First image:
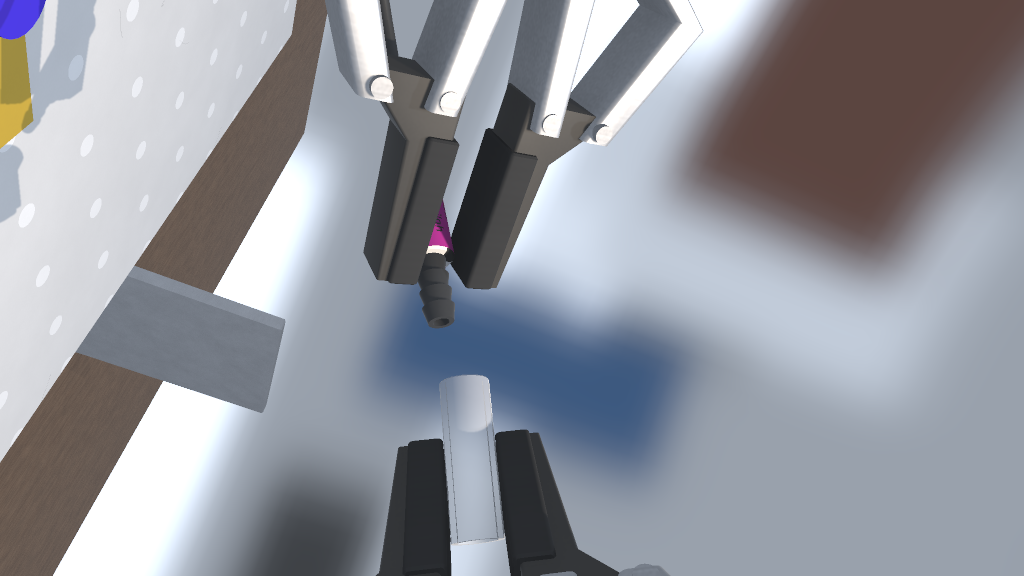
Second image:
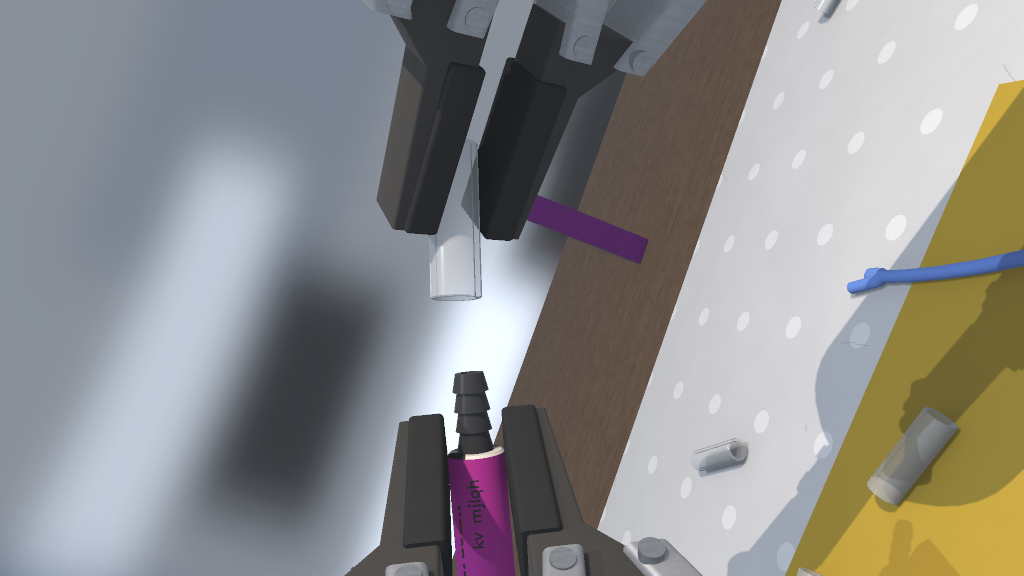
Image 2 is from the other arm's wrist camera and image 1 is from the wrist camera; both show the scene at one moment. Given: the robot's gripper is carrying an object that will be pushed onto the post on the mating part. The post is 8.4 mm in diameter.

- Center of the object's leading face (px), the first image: [464, 381]
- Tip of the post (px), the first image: [441, 322]
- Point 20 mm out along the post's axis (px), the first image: [455, 398]
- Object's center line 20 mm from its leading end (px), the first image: [471, 467]
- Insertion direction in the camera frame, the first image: [-0.21, -0.87, 0.45]
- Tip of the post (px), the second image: [469, 372]
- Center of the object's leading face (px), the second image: [456, 298]
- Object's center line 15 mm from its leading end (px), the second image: [454, 233]
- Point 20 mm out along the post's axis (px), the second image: [461, 285]
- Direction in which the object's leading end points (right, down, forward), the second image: [0.04, 0.99, -0.12]
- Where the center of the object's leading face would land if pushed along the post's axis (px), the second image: [462, 374]
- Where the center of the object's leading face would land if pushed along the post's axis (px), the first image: [451, 316]

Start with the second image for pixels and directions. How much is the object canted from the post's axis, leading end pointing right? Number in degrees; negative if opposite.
-3

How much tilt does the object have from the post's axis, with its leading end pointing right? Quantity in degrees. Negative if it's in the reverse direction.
-3

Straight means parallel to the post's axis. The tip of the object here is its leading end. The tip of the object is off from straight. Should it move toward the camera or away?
away

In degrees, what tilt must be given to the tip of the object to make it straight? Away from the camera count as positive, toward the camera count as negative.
+6°

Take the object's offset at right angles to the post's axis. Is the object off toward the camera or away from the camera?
toward the camera

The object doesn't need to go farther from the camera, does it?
Yes, it does.

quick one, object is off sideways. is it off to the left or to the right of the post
to the left

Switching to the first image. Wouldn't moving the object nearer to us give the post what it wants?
No

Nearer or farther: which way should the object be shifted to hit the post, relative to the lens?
Farther
